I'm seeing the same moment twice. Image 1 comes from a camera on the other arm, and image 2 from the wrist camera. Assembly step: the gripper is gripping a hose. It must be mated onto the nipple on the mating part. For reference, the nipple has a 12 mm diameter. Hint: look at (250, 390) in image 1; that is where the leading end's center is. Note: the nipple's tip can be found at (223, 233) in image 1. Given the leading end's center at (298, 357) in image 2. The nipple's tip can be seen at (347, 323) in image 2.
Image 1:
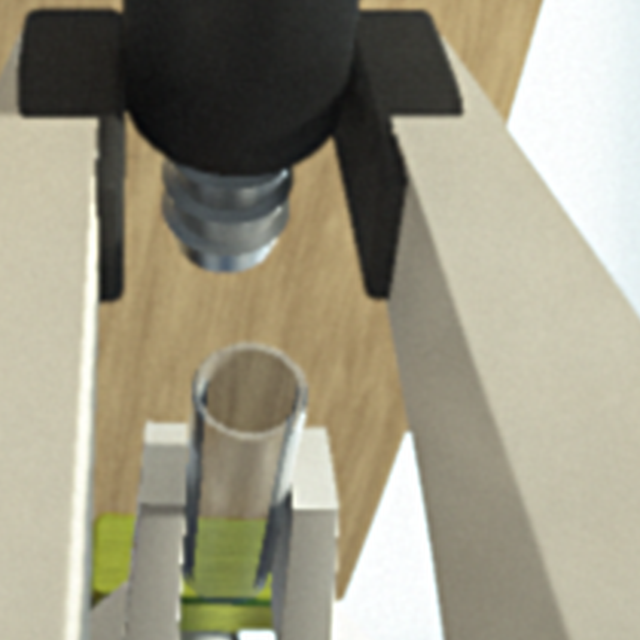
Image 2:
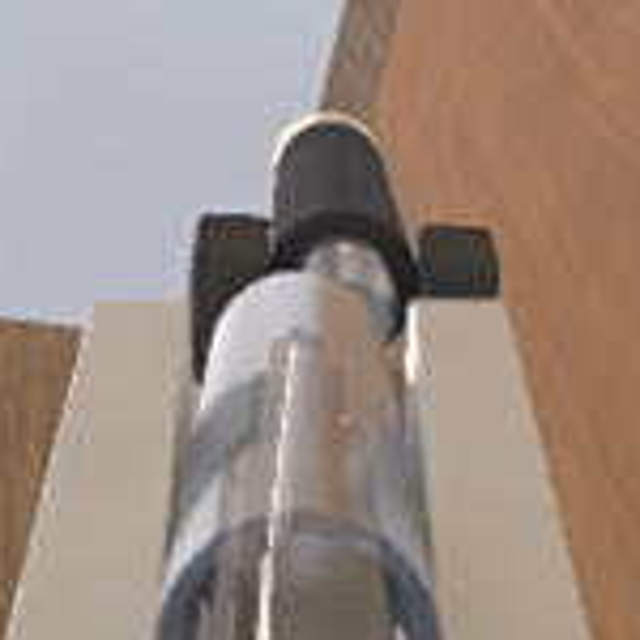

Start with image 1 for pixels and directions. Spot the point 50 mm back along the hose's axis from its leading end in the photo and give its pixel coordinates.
(227, 554)
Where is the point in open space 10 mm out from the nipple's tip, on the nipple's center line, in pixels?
(218, 295)
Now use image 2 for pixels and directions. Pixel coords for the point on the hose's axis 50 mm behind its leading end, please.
(298, 620)
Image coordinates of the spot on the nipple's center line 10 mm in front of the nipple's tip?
(350, 348)
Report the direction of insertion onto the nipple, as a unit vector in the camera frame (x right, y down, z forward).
[0.00, -0.05, 1.00]
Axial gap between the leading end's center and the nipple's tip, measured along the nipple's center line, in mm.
40.4 mm
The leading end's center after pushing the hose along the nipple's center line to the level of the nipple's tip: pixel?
(298, 255)
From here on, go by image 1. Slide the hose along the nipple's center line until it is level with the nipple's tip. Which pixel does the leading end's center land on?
(277, 175)
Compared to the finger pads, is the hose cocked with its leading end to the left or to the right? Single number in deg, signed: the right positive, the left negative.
0
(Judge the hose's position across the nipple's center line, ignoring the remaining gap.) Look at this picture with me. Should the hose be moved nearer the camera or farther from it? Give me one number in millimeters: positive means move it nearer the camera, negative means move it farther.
+7.9 mm
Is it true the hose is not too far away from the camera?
No
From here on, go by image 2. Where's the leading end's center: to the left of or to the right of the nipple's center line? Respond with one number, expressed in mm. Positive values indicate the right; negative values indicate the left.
-5.3
